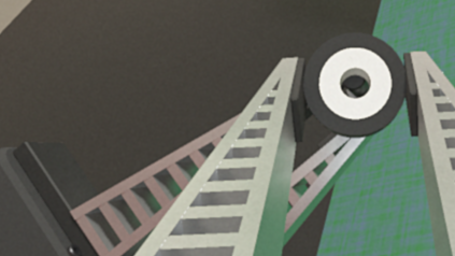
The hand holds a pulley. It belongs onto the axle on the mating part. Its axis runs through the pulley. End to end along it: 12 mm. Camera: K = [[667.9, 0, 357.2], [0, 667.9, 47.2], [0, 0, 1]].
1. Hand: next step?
Tilt the pulley's tail end 7° to the left, pivoting on its leading end. Move the pulley 0.8 mm to the left and 3.6 mm toward the top of the picture. Then guide it straight on.
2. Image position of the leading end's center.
(355, 89)
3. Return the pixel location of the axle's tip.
(353, 77)
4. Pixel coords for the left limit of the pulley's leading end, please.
(306, 89)
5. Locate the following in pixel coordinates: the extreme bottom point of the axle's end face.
(353, 88)
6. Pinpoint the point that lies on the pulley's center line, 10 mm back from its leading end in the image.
(355, 84)
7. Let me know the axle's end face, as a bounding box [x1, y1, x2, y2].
[342, 66, 364, 88]
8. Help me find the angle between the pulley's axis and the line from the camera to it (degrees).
8
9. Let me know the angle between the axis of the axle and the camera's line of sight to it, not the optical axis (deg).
11
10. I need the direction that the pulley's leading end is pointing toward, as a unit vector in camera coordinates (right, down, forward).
[-0.01, 0.20, 0.98]
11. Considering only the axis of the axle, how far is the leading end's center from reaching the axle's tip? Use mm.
Can't tell exactly when looking along the axis: roughly 0 to 13 mm. A side view would settle it.
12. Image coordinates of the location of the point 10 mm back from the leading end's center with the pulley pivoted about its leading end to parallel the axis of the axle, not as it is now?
(350, 84)
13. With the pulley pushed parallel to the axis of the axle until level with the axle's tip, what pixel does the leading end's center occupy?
(355, 90)
